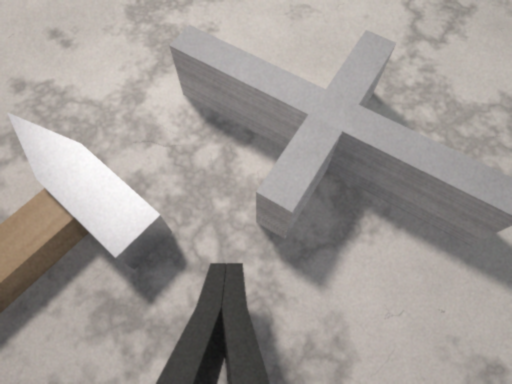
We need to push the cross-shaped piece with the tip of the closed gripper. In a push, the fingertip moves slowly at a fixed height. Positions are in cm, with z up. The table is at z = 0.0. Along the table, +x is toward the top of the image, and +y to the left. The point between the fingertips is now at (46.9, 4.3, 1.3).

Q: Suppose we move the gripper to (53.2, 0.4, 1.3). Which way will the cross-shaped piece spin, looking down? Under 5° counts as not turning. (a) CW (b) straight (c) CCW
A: b

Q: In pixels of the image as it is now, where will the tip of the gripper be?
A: (319, 143)

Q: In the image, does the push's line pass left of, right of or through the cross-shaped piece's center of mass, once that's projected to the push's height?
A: Through it

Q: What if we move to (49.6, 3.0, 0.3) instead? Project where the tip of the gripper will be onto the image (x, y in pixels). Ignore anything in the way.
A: (262, 226)
